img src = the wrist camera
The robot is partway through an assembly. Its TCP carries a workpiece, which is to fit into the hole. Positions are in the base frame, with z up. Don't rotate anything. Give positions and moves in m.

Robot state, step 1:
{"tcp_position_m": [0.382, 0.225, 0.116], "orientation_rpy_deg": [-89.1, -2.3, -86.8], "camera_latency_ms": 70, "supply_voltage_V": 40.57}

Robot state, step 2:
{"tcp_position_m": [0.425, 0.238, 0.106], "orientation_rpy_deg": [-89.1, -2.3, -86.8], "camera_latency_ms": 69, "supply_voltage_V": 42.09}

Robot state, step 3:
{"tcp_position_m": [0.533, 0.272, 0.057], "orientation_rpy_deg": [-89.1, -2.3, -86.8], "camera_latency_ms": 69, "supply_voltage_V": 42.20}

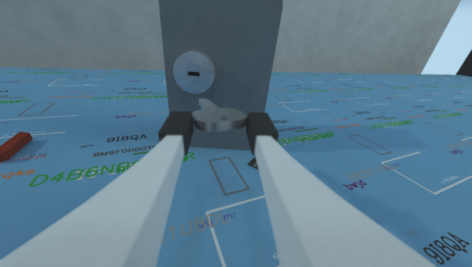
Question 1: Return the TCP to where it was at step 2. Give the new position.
[0.425, 0.238, 0.106]

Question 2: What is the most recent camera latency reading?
69 ms
